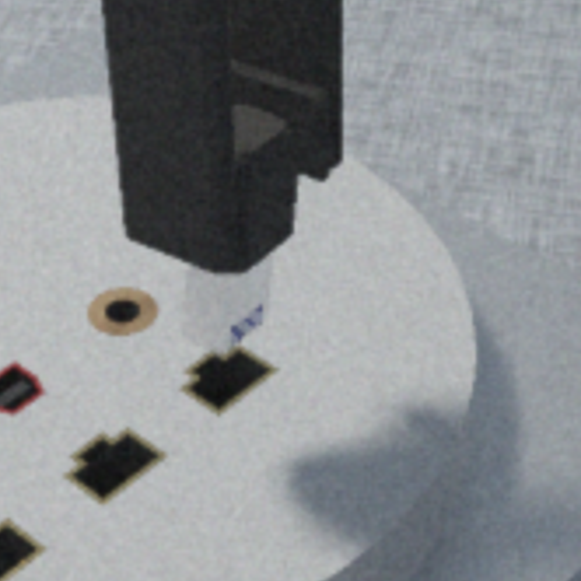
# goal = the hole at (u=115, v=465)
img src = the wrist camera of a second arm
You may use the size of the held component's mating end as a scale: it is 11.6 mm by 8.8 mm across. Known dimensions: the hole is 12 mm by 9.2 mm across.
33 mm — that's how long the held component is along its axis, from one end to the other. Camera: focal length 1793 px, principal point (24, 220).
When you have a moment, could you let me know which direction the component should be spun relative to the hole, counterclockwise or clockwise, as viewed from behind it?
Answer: Clockwise

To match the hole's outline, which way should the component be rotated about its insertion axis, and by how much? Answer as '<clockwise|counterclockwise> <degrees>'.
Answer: clockwise 9

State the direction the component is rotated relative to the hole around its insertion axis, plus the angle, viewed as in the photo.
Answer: counterclockwise, 9°

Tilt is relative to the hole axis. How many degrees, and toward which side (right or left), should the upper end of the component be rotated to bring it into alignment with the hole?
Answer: 6° to the left

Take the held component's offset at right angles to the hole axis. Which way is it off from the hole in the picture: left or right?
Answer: Right

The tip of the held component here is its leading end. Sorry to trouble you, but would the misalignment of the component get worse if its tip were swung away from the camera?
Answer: No
